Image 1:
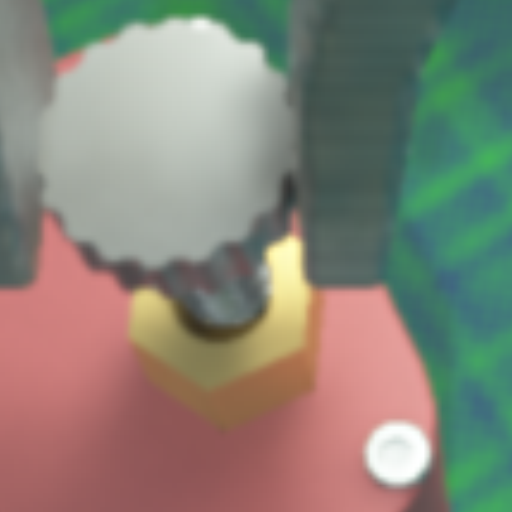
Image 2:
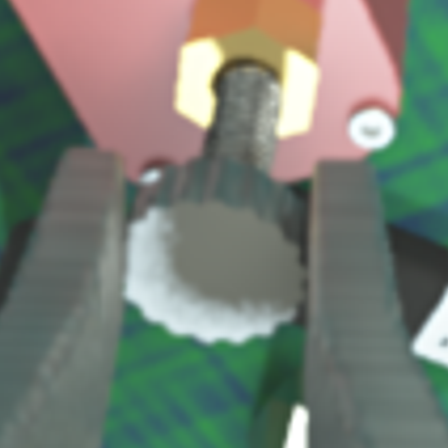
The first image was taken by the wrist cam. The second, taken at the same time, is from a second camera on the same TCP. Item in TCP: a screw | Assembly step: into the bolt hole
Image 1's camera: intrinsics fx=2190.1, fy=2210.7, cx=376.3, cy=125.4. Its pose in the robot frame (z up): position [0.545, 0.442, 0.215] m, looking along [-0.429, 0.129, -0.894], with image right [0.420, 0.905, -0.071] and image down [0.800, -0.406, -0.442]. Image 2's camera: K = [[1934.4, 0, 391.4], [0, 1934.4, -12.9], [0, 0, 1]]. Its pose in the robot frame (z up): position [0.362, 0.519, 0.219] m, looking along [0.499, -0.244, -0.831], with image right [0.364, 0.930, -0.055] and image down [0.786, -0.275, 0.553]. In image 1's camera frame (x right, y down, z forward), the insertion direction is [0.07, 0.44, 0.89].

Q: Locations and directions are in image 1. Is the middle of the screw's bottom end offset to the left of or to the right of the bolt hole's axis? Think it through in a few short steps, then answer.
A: Tip at (227, 282), bolt hole at (221, 294)
Gap along the axis ≈ 1.6 mm
Pushed straight in, it lands at (230, 289)
Its miss has a component of 10.1 px right
Scale that way ≈ 12.07 px/mm
Offset = 10.1 / 12.07 = 0.8 mm
Answer: right
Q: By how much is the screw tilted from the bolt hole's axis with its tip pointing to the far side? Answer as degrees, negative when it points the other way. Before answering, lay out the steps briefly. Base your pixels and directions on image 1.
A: Tip at (227, 282)
20 mm back along its center line: (185, 186)
If it were straight, that would be at (192, 179)
The difference has a component of 4.6 px to the near side
At about 12.14 px/mm, that's 4.6 / 12.14 = 0.4 mm
Its tail end leans asin(0.4 / 20) = 1° that way, so its tip points to the far side
Answer: 1
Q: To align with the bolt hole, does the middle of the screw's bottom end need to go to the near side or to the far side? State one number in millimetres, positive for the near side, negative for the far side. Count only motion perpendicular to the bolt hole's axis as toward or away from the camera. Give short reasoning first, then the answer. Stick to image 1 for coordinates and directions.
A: Image 1: tip at (227, 282), bolt hole at (221, 294)
Image 2: tip at (251, 94), bolt hole at (246, 88)
Let g be the gap along the axis, d the offset away from image 1's camera, and s the offset to the right in image 1
s ≈ 0.8 mm
In image 1 it looks 0.7 mm out along the axis: 0.4 g + 0.92 d - 0.01 s = 0.7
In image 2 it looks 0.6 mm out along the axis: 0.61 g - 0.71 d - 0.37 s = 0.6
Solving: g = 1.6 mm, d = 0.1 mm
Answer: 0.1
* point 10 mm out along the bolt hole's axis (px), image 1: (204, 246)
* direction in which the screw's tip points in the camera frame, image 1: [0.09, 0.42, 0.90]
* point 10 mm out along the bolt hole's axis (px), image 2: (235, 143)
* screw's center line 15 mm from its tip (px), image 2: (231, 183)
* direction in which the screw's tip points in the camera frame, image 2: [0.08, -0.57, 0.81]
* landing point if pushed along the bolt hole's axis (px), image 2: (253, 86)
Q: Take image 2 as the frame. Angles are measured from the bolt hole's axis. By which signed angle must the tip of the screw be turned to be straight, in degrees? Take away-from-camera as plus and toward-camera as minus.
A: +2°
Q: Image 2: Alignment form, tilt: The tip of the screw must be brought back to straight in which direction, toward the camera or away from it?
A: The tip must be brought back 2° away from the camera.
